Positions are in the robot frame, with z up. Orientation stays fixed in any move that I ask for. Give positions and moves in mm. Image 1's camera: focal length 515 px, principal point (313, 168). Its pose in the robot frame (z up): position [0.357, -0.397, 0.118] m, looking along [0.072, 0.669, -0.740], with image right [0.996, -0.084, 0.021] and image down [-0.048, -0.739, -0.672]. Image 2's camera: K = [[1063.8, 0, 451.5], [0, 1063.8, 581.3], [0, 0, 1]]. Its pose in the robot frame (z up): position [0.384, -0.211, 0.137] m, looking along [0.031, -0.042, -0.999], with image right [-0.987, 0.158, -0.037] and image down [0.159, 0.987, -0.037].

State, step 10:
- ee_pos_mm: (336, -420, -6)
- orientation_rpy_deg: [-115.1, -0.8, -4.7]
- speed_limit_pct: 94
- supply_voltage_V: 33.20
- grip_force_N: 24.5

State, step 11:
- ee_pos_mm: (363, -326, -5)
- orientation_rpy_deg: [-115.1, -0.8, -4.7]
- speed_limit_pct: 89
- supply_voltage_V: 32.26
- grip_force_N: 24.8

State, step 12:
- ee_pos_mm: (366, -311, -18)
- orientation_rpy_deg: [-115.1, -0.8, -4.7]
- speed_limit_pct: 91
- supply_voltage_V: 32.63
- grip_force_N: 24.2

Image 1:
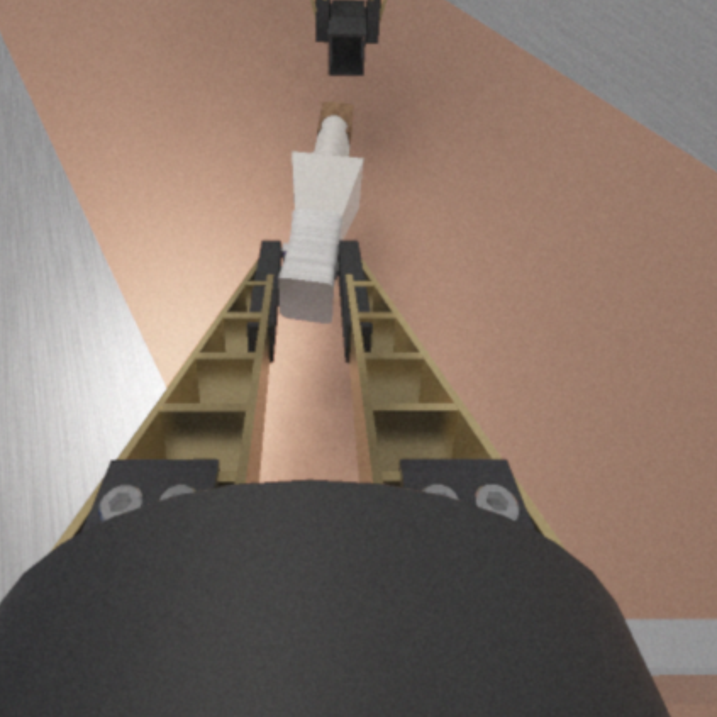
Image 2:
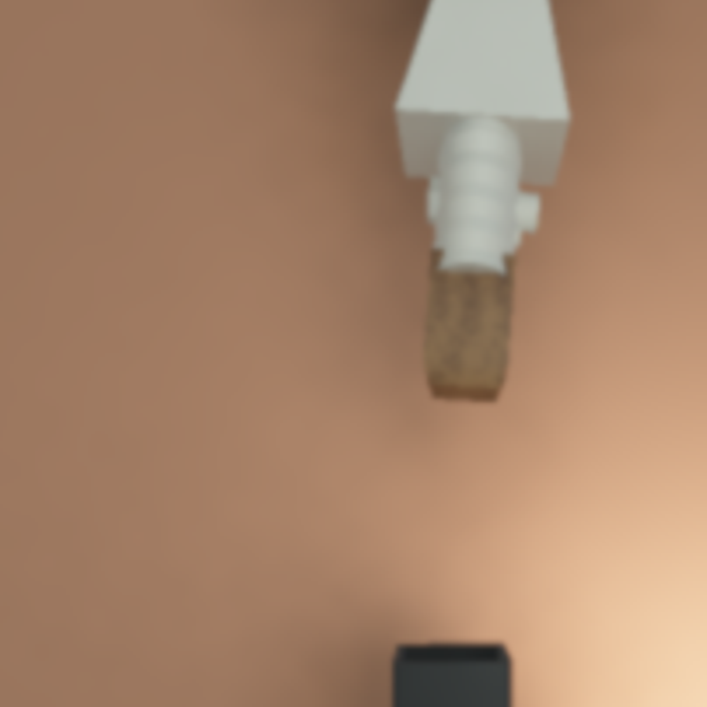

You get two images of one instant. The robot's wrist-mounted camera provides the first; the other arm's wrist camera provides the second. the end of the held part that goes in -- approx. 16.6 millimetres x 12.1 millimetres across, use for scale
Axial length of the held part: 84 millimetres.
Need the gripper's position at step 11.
(363, -326, -5)
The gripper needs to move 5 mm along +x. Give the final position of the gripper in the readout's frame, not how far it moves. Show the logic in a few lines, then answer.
Now at (366, -311, -18)
Move by (5, 0, 0)
x: 366 + 5 = 371
y: -311 + 0 = -311
z: -18 + 0 = -18
=> (371, -311, -18)
